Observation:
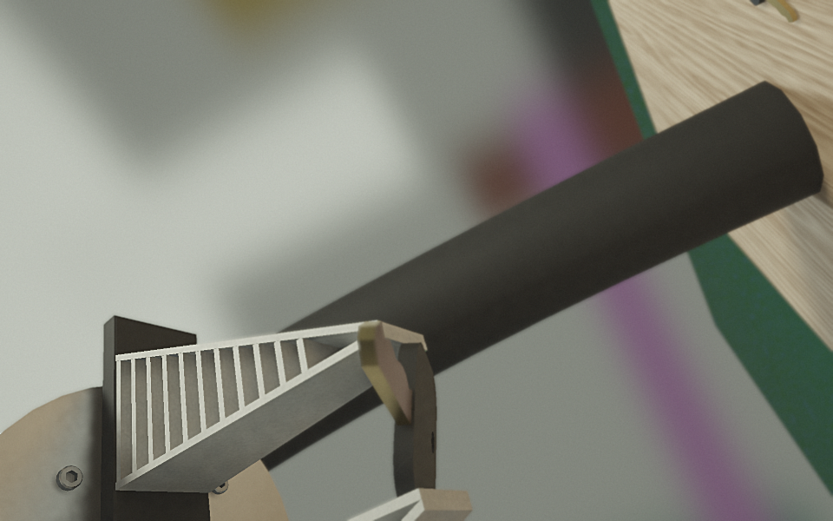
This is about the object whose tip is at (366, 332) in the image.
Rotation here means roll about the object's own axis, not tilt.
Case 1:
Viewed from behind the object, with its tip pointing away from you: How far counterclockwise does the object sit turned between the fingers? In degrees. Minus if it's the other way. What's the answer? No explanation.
16
